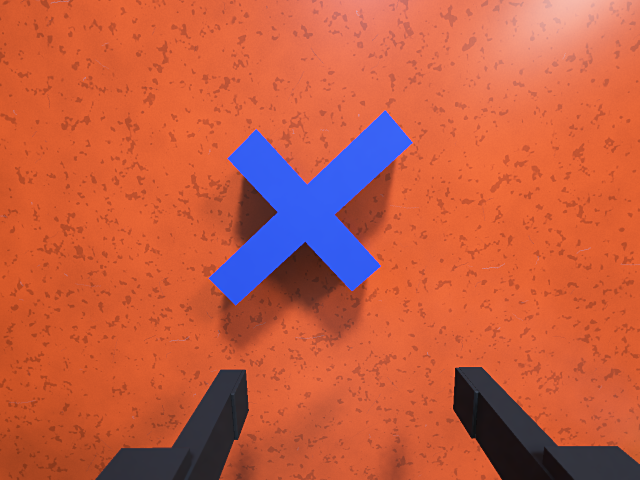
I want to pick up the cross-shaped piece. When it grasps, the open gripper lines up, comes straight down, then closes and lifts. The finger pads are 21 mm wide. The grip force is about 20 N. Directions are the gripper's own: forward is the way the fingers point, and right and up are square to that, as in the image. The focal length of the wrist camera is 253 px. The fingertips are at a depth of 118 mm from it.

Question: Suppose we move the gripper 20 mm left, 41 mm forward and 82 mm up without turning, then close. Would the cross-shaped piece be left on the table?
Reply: No.

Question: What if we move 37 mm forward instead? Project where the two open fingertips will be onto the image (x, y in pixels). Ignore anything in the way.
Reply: (265, 346) and (422, 344)

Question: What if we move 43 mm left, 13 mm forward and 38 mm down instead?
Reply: (180, 437) and (356, 436)
